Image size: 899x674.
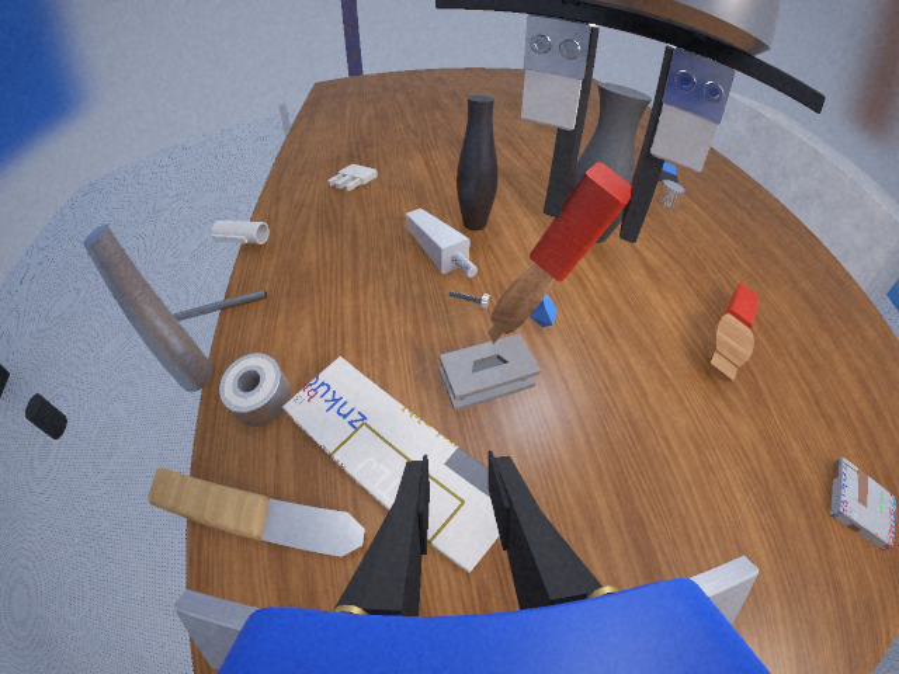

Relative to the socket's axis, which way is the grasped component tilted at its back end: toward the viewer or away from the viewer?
toward

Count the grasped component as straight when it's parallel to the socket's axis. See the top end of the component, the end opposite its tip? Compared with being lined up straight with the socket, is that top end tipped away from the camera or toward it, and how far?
Toward the camera, 3 degrees.

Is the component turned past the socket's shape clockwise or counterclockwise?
counterclockwise

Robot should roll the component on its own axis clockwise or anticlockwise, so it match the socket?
clockwise

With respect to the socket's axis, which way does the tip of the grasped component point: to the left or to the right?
left

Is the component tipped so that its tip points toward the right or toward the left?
Its tip points toward the left.

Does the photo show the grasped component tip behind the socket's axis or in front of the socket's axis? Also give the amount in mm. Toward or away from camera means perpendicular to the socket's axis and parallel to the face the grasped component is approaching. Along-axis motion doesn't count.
19.1 mm behind

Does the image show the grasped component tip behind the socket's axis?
yes

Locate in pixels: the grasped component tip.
(498, 329)

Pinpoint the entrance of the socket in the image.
(488, 362)

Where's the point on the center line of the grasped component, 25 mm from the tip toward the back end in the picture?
(520, 301)

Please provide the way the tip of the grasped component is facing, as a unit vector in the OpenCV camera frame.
[-0.30, 0.51, 0.81]

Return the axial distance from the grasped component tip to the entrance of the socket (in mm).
2.8

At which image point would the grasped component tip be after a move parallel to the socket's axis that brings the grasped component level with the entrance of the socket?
(497, 333)

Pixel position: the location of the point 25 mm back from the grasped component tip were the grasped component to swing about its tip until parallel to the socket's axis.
(503, 294)

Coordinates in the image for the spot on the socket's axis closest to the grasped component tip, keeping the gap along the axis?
(488, 359)
